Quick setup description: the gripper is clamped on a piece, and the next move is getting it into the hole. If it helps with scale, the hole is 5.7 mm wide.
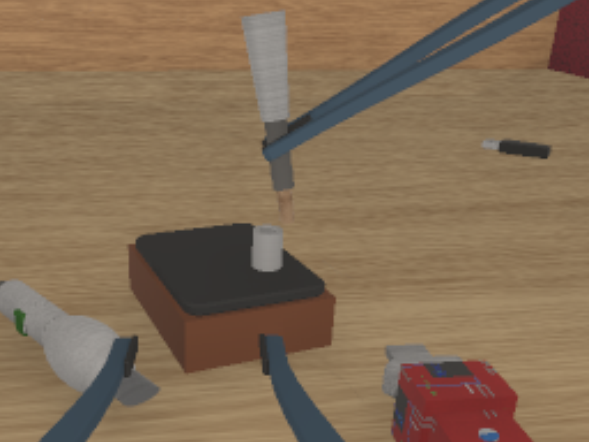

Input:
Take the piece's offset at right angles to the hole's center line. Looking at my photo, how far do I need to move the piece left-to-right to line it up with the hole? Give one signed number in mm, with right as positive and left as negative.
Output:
-6.5 mm
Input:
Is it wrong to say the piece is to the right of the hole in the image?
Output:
No
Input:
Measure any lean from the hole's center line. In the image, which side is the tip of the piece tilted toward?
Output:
Right
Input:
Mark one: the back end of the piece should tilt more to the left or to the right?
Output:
right
